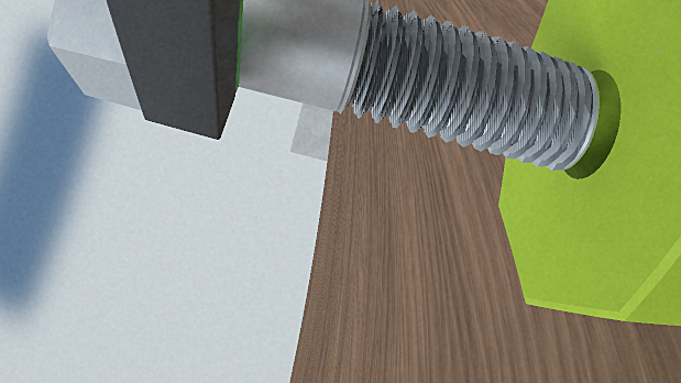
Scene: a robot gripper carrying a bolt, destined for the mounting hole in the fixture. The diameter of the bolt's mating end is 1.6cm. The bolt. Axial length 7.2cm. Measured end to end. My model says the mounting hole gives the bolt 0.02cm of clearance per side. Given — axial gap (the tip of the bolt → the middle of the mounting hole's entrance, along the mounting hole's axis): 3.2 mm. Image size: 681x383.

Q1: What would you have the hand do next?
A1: It's lined up and straight, so slide it straight in.
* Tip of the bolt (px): (571,119)
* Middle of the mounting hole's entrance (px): (587,124)
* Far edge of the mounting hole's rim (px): (562,115)
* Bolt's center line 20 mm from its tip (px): (454,83)
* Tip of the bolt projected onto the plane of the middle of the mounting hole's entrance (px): (586,124)
